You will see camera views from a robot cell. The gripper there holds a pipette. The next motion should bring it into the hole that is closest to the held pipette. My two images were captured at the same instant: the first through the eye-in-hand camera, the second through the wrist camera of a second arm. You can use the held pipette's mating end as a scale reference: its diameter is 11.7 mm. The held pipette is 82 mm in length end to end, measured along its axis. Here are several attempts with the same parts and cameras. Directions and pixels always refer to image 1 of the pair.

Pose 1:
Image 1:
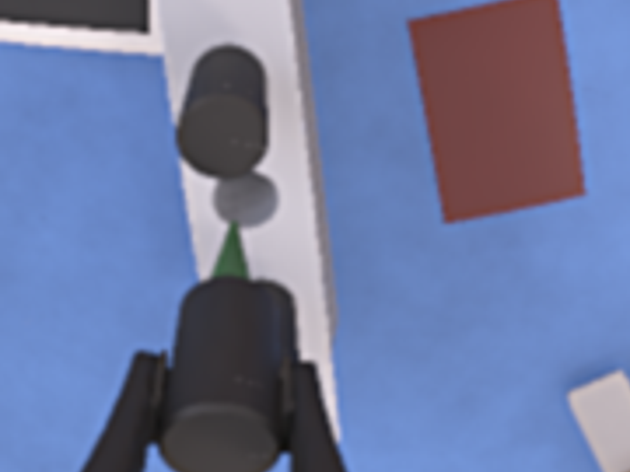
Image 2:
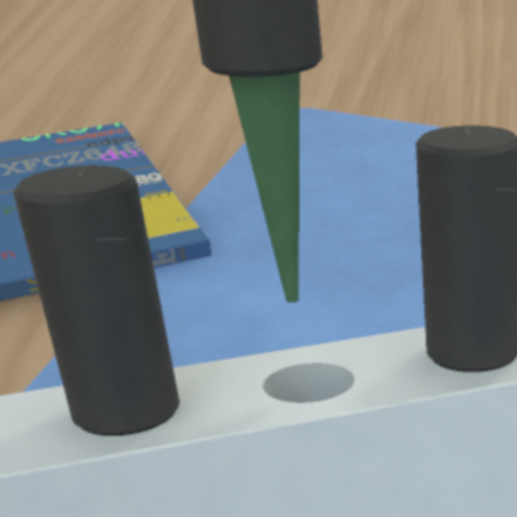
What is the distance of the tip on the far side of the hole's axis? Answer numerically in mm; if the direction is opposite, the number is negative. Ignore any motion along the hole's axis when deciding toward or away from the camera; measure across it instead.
-1.2

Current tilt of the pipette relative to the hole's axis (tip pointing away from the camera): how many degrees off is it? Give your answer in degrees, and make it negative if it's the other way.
0

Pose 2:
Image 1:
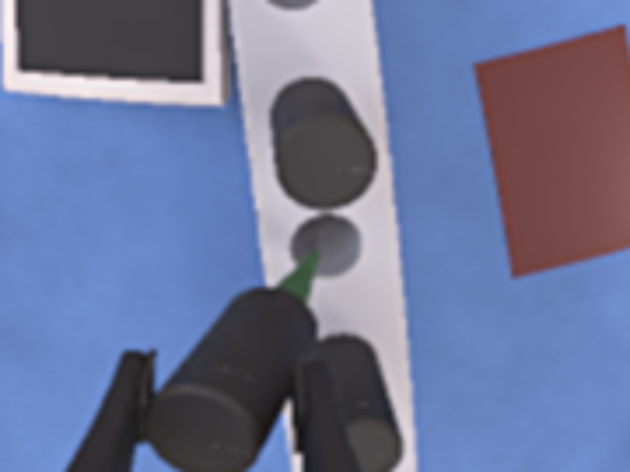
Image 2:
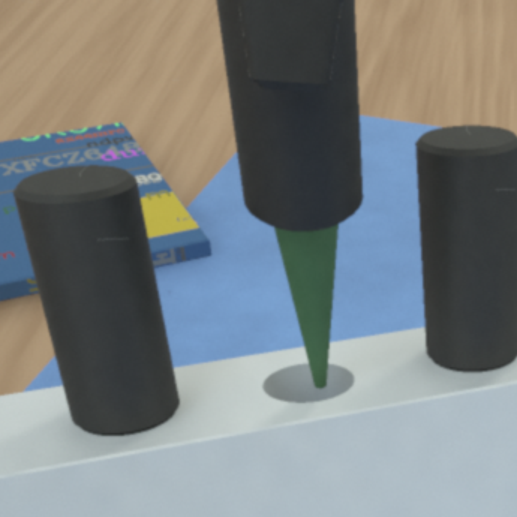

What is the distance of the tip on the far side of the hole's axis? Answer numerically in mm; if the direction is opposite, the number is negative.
1.4

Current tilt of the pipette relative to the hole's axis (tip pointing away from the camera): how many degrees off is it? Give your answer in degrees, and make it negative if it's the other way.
4

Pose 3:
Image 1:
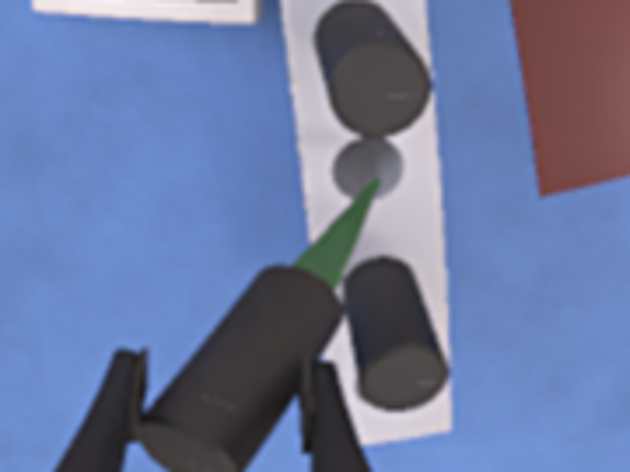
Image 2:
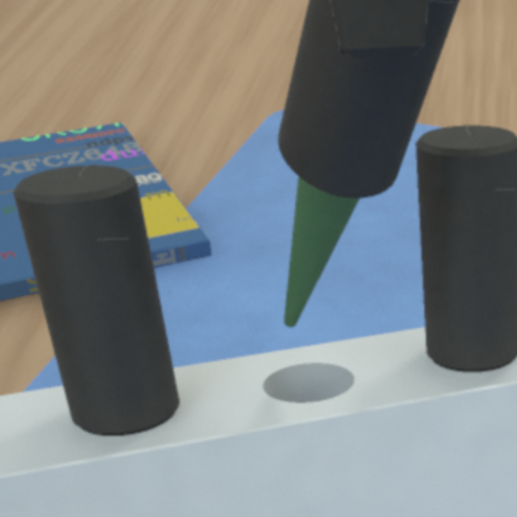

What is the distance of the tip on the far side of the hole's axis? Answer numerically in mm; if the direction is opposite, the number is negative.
-2.0

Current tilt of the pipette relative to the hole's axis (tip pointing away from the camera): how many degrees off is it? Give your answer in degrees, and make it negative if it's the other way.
-6

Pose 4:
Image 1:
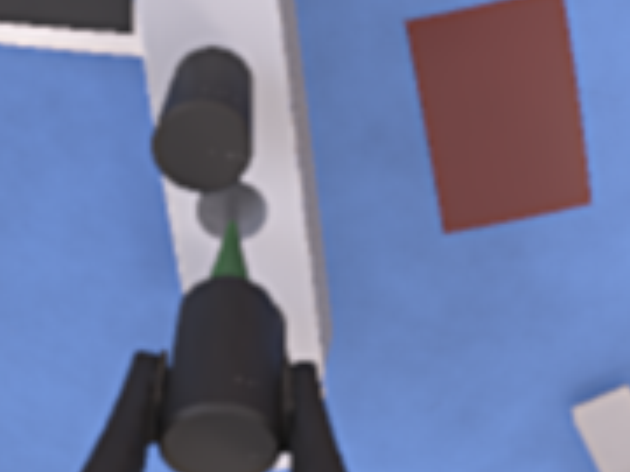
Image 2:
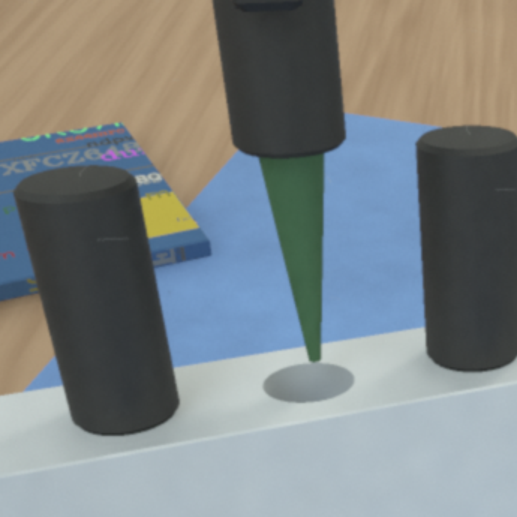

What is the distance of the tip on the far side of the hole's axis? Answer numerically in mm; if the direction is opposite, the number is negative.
1.6

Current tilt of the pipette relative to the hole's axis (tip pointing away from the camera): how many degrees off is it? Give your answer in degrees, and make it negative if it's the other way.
0

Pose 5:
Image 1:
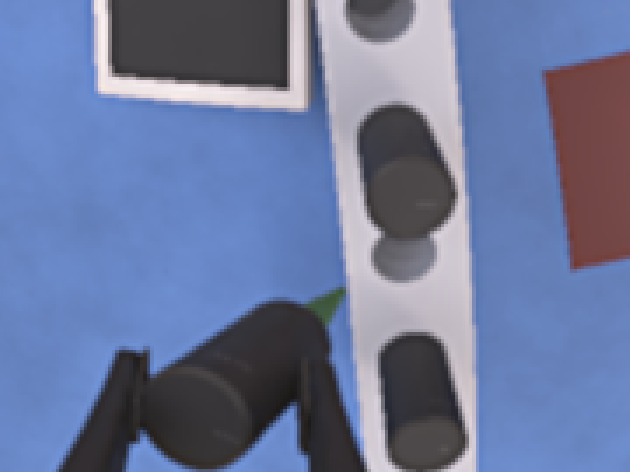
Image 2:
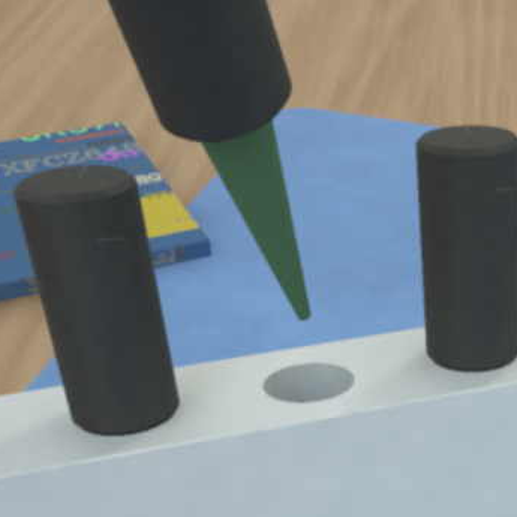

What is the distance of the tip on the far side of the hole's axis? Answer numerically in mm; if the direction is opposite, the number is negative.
-2.9

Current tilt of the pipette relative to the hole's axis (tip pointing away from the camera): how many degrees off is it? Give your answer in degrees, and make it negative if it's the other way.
15

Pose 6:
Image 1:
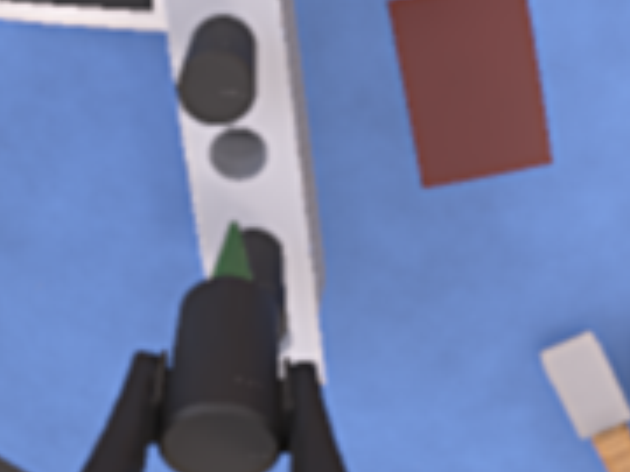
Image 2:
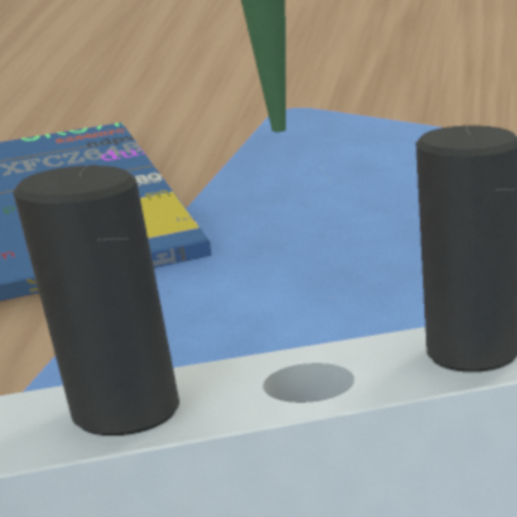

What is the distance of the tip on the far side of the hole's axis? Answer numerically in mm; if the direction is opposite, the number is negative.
0.0

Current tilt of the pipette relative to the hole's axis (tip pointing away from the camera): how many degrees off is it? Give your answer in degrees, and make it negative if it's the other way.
0
